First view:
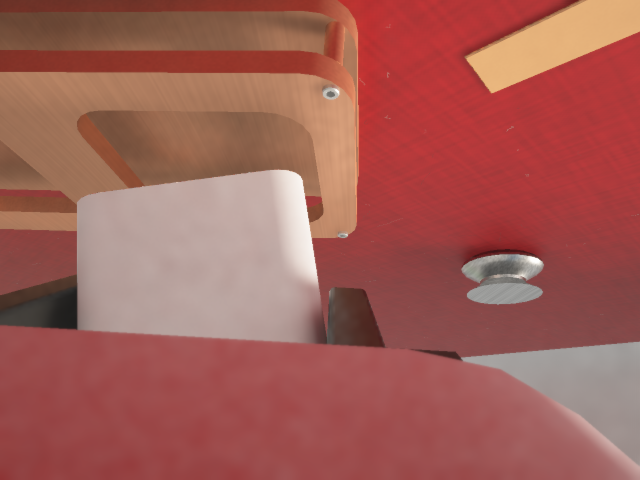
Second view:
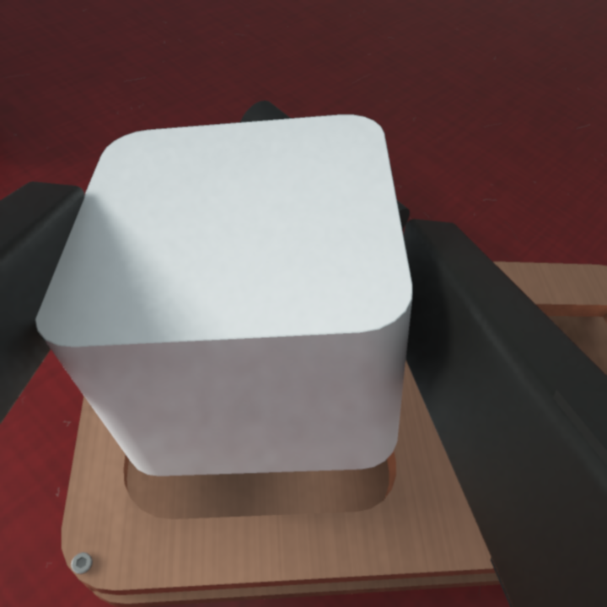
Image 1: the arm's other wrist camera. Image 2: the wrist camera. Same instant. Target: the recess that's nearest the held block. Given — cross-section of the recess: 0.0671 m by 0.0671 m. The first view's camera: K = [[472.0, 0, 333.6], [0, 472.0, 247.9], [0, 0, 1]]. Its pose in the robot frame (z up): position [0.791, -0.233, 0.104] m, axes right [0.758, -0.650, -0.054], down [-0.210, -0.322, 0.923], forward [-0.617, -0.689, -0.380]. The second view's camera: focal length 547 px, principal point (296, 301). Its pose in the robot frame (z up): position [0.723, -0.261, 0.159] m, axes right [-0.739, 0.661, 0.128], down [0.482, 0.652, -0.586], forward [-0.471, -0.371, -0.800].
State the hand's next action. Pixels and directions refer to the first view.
Tilt the held block's tail end 13.4° left, pivoting on its leading end. Twist it 4.5° counterclockwise, as seen from its tail end. Then slide it straight in.

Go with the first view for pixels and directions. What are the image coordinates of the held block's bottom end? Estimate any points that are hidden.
(210, 221)

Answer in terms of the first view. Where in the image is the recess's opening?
(216, 178)

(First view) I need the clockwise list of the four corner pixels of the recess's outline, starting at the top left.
(57, 109), (308, 112), (325, 224), (157, 220)

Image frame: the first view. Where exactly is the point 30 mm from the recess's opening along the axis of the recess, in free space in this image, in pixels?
(202, 263)

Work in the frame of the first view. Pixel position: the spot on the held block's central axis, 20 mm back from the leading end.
(215, 283)

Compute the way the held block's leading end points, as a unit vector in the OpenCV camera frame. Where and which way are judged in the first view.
[-0.16, -0.94, 0.29]

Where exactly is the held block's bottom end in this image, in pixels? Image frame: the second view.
(265, 356)

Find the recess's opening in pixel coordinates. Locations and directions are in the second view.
(261, 386)

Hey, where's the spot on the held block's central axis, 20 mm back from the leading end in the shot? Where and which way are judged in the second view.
(253, 303)

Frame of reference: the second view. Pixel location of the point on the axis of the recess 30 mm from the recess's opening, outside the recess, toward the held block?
(271, 324)

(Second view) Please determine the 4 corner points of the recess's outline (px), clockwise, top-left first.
(144, 284), (364, 289), (404, 509), (117, 521)

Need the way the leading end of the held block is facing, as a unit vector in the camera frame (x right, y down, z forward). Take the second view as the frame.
[0.09, 0.66, 0.75]

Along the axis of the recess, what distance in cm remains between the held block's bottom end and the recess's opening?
1.60 cm

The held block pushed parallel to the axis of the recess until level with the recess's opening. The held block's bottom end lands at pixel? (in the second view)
(260, 386)

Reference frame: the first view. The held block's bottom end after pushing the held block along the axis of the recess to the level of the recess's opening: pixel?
(217, 177)

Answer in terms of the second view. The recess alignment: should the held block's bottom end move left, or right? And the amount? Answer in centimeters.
0.03 cm right

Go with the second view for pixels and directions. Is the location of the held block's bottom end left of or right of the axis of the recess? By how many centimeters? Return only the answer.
0.03 cm left

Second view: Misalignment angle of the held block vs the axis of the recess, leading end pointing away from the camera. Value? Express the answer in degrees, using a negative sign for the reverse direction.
-3.9
